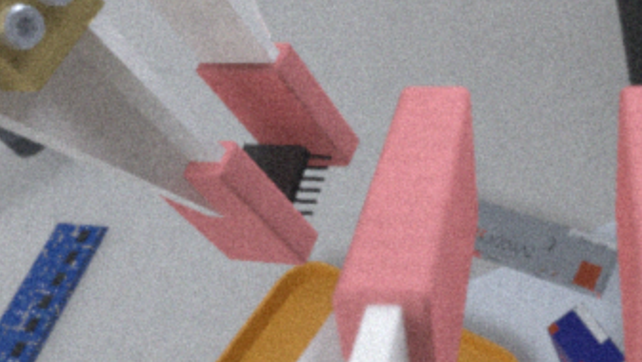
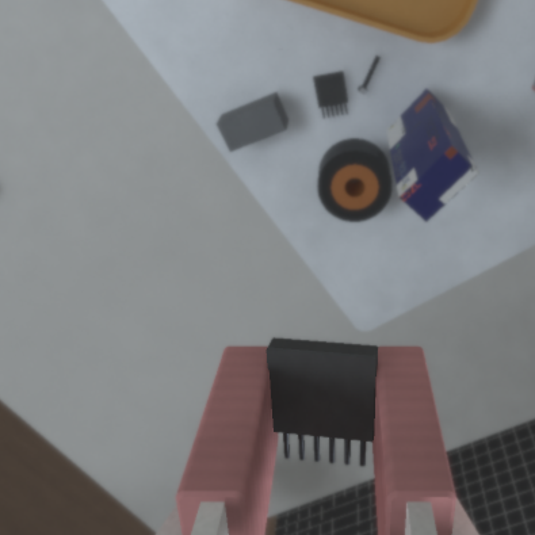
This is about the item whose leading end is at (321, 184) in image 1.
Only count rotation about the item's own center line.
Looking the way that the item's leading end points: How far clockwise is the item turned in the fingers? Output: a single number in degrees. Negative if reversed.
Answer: 8.8
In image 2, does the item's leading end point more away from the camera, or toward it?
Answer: Away
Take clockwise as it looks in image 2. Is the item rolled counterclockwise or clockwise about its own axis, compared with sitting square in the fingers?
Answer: Clockwise
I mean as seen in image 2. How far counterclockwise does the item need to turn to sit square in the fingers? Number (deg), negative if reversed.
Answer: 8.8
